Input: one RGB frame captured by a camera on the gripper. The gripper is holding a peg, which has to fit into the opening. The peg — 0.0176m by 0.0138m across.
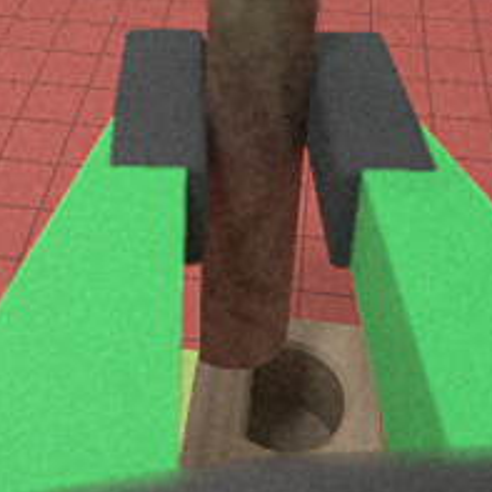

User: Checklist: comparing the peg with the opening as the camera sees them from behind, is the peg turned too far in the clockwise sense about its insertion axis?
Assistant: No
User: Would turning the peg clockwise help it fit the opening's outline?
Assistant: Yes.
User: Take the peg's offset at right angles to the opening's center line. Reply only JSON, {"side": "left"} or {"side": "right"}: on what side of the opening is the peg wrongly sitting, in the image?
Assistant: {"side": "left"}
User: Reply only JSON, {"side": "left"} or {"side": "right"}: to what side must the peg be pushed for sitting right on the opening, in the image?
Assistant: {"side": "right"}
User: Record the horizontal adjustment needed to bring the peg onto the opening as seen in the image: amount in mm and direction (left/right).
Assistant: 9.2 mm right
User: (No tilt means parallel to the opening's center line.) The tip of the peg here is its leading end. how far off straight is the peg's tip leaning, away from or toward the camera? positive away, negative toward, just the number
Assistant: -10°
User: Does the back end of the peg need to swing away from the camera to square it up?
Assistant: No
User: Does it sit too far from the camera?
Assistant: Yes.
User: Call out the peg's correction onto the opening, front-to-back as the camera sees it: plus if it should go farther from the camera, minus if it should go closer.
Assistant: -1.4 mm
